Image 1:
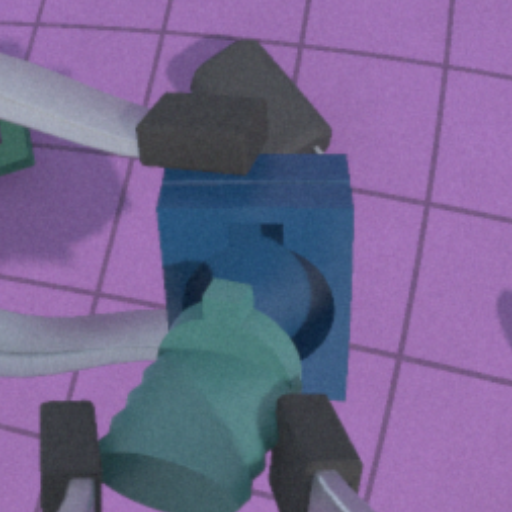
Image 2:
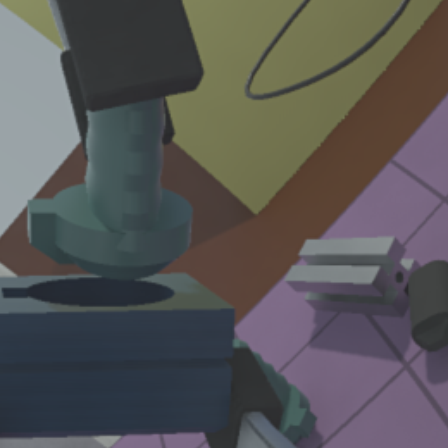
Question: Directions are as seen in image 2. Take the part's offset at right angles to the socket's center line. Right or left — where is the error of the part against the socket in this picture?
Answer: Right

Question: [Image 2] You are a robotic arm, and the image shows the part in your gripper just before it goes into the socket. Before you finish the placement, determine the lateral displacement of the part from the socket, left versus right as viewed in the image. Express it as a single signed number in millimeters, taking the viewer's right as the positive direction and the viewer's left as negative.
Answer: +4 mm

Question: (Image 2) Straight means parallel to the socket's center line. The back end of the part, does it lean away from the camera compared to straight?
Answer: No

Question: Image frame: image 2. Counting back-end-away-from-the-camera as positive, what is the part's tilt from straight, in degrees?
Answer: -16.1 degrees

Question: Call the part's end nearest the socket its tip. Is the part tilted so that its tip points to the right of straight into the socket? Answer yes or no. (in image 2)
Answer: no

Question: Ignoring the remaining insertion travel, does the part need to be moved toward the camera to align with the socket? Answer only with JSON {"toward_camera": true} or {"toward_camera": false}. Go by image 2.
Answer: {"toward_camera": false}
